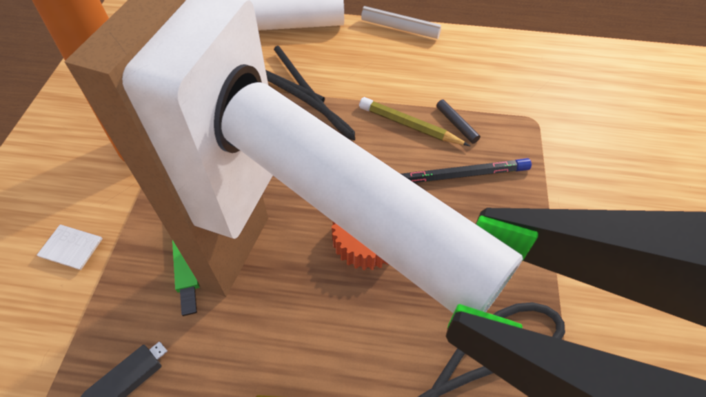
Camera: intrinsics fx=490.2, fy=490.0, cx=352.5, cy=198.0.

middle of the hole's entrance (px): (242, 110)
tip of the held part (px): (249, 114)
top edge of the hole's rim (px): (251, 73)
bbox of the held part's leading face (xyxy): [221, 82, 274, 143]
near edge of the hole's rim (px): (225, 105)
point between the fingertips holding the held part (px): (463, 272)
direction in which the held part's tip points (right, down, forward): [-0.75, -0.55, 0.37]
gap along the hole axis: 5.1 mm
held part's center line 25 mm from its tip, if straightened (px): (307, 130)
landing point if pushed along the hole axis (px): (237, 110)
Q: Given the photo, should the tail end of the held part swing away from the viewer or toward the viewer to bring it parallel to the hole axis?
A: away
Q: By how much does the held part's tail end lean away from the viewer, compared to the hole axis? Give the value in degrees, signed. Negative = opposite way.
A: -14.3
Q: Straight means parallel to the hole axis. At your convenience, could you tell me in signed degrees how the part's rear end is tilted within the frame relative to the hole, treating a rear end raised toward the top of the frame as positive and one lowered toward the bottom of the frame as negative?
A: -16.5°
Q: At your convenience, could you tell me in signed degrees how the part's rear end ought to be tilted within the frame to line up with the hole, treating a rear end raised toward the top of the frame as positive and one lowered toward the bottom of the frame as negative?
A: +16.5°
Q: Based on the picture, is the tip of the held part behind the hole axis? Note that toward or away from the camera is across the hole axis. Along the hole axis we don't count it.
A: no
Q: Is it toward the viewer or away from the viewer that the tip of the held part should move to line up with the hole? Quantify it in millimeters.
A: 4.3 mm away
